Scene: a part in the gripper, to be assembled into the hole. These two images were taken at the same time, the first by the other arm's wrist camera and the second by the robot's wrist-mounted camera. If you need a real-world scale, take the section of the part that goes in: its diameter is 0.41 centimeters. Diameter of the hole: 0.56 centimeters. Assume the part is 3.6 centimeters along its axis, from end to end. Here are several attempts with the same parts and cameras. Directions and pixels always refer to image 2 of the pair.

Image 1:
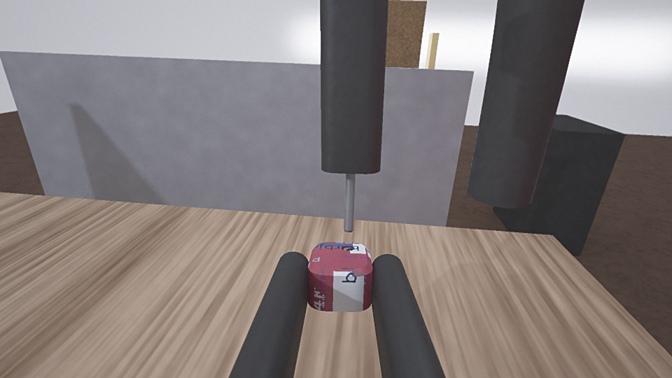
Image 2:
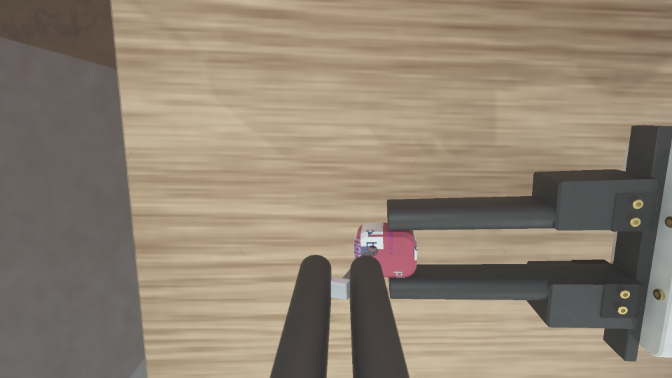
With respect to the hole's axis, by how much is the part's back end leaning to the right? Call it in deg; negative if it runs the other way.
-14.4

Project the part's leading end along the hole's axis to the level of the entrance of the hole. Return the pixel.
[367, 250]

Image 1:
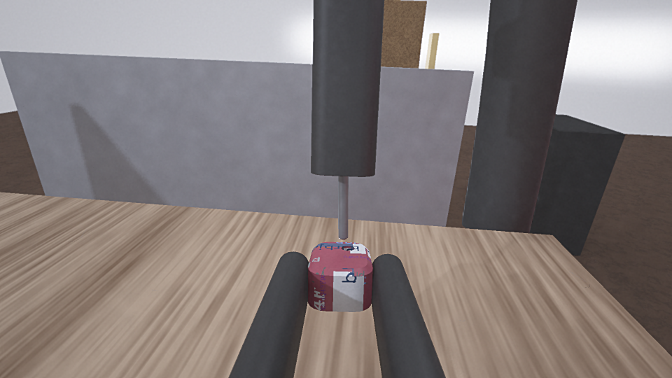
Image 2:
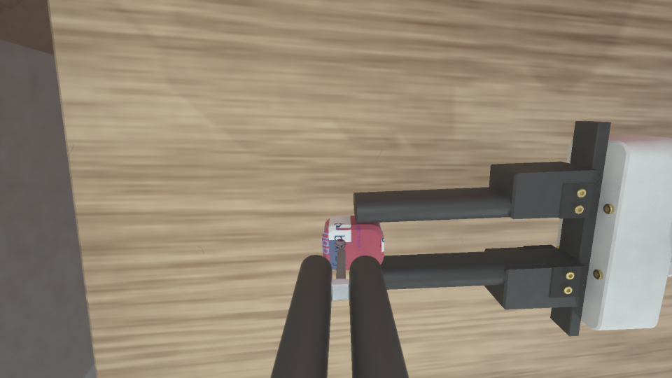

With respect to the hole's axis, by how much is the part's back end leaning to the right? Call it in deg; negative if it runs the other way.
-0.5

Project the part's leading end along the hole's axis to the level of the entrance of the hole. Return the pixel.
[341, 247]
